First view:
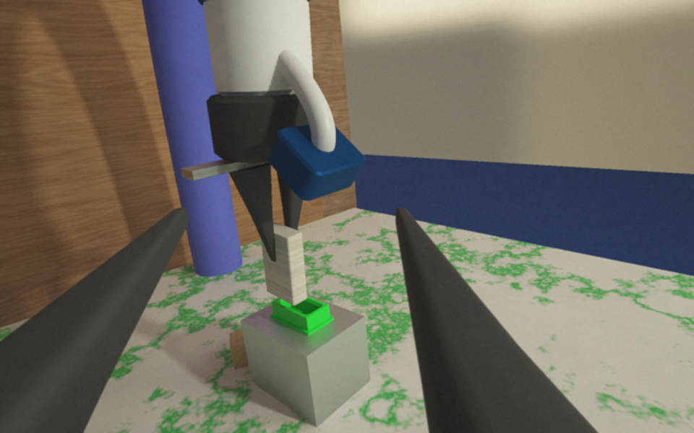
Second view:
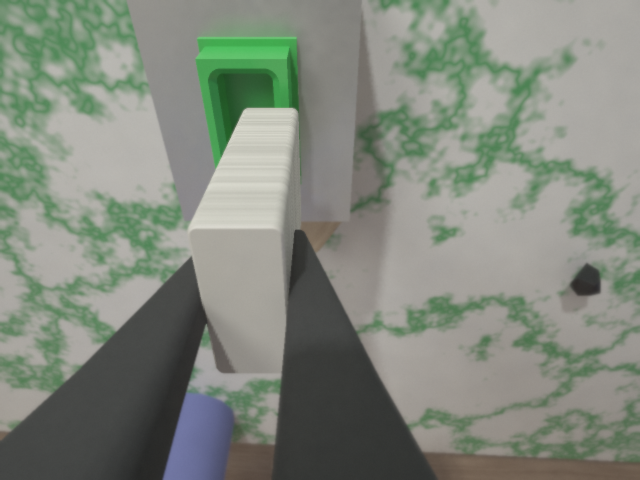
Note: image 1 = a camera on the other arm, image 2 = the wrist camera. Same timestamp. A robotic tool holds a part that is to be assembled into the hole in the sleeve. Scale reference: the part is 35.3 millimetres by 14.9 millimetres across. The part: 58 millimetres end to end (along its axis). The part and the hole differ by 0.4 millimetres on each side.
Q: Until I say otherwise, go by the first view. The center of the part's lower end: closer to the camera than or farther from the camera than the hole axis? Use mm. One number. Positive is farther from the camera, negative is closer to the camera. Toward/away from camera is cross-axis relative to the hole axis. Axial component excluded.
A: -0.7

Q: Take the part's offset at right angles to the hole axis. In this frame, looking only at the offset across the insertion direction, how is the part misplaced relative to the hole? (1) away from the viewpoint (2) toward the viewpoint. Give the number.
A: 2
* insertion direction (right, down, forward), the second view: [0.01, -0.64, 0.77]

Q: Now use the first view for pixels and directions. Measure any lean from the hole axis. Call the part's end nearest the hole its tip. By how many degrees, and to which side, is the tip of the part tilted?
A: 3° to the left

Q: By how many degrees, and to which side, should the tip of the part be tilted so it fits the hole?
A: 3° to the right
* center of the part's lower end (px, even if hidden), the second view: x=274, y=168
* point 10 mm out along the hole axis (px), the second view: x=245, y=152
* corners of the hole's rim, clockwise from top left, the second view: x=214, y=75, x=271, y=75, x=279, y=187, x=232, y=187

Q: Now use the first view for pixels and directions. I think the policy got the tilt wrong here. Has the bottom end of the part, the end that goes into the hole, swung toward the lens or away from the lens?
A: away
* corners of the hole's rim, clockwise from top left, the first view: x=278, y=301, x=292, y=293, x=321, y=305, x=306, y=313
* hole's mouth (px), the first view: x=299, y=303
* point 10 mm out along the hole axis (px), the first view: x=297, y=292
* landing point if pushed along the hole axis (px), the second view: x=277, y=151
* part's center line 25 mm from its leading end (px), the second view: x=265, y=213
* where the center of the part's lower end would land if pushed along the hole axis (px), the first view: x=288, y=305
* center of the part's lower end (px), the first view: x=286, y=294
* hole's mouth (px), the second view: x=250, y=136
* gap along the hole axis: 10.1 mm
